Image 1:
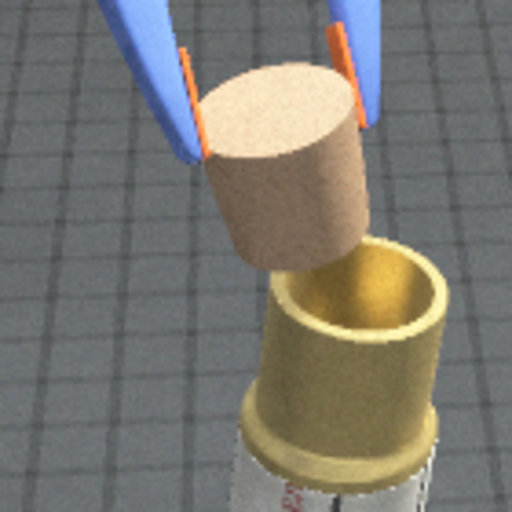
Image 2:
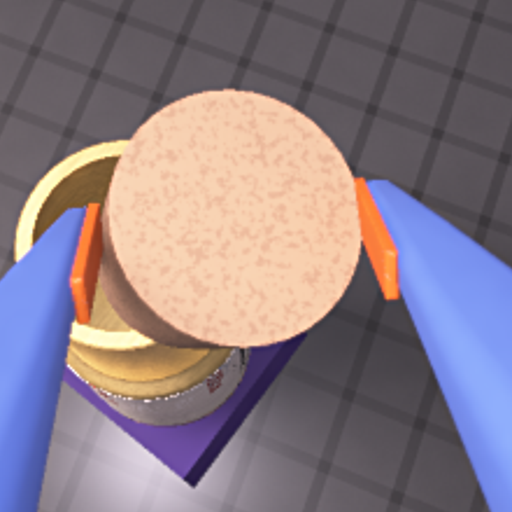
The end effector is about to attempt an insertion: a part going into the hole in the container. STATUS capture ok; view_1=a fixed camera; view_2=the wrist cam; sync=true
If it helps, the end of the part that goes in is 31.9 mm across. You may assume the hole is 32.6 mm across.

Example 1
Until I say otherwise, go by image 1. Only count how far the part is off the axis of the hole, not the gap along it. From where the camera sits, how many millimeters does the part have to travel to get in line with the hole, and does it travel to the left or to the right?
14.0 mm, to the right
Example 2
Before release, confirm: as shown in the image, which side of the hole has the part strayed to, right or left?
Left
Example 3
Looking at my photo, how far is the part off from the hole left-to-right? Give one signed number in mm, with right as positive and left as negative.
-14.0 mm
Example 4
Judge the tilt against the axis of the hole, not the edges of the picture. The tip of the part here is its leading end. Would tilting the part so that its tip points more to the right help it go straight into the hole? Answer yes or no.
no
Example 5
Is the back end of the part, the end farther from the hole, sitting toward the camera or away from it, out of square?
Toward the camera
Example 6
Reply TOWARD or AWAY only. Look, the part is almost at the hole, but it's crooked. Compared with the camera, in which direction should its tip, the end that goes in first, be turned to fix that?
TOWARD
